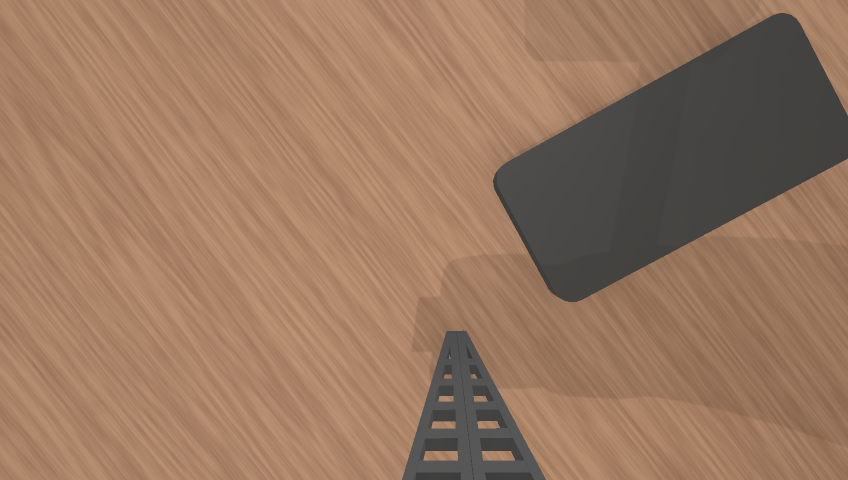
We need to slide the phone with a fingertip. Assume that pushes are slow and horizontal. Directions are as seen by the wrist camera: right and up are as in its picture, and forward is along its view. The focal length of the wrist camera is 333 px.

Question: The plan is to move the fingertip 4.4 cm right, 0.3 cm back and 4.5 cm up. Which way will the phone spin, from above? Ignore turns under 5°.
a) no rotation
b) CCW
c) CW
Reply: a

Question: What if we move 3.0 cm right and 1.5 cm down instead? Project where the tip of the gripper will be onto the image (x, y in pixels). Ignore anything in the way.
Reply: (525, 370)
